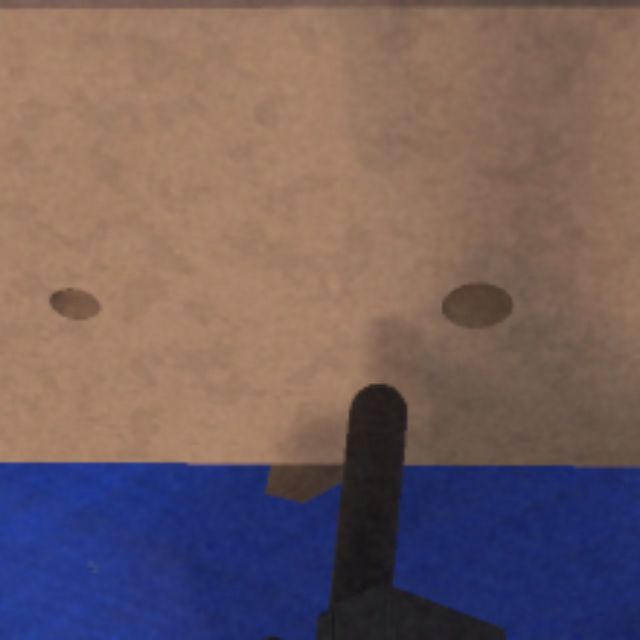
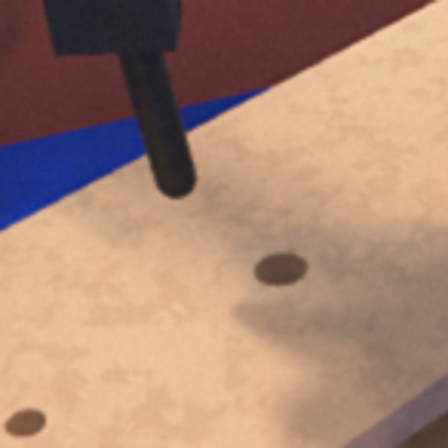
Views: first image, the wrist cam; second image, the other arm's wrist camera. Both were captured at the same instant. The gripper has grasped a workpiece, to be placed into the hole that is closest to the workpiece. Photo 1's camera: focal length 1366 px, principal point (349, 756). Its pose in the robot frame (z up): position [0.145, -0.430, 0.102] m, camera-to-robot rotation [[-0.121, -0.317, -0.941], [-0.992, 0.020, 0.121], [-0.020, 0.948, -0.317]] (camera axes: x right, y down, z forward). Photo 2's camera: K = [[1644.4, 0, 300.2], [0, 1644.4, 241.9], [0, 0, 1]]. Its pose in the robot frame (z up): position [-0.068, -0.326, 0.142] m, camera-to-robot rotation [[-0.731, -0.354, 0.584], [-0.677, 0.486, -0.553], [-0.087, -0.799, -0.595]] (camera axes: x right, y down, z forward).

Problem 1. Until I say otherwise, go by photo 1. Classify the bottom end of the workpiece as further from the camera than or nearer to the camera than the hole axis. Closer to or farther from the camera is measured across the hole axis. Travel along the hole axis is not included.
nearer

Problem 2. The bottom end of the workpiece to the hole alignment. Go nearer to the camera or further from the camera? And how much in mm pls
5.9 mm further

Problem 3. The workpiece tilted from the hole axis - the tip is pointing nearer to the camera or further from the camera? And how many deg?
5 deg further

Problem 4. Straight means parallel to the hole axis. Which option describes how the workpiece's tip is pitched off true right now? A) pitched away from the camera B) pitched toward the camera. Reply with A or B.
A

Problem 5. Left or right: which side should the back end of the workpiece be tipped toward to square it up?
Right

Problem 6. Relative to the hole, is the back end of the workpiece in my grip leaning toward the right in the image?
No
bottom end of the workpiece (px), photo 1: (380, 390)
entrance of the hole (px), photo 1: (477, 306)
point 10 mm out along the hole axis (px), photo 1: (478, 405)
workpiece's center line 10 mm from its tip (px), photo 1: (370, 493)
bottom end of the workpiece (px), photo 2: (180, 195)
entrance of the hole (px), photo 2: (280, 269)
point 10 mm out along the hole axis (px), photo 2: (272, 198)
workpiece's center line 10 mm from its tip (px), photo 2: (159, 119)
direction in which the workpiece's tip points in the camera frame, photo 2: [0.19, 0.80, 0.57]
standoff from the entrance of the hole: 12.3 mm
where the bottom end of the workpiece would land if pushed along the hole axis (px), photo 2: (194, 282)
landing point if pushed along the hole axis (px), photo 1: (382, 264)
